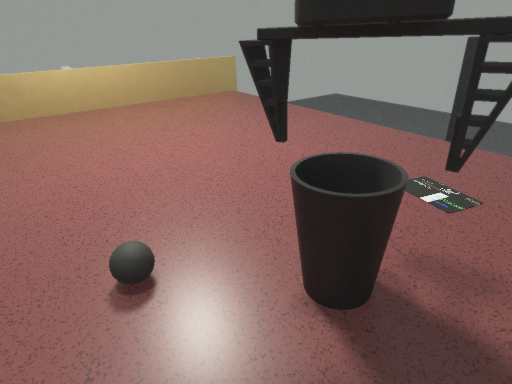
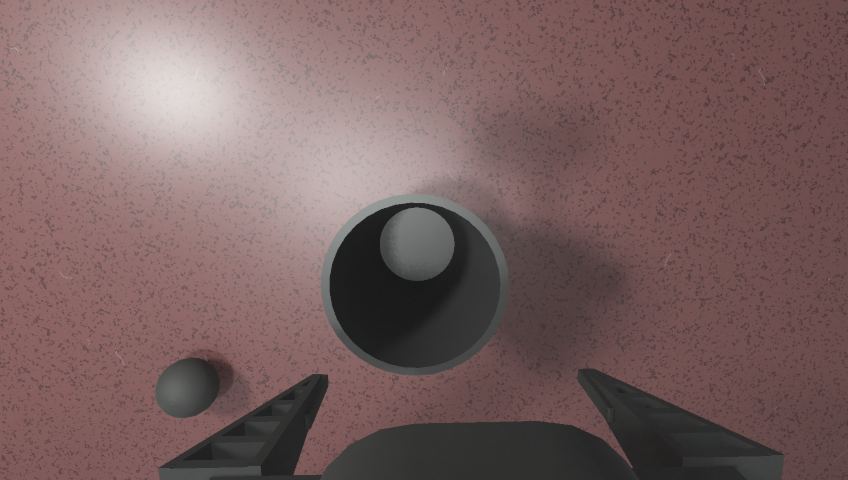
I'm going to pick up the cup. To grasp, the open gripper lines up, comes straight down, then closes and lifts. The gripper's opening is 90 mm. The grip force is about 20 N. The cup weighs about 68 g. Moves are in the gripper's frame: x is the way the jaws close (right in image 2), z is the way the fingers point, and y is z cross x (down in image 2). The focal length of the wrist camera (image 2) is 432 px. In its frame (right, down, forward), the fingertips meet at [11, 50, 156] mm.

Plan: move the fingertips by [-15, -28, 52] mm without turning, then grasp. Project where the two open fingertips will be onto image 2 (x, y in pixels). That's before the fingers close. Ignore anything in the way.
[316, 269] and [507, 265]

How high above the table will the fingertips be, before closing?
69 mm

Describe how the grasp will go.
It's held firmly, and lifts cleanly.
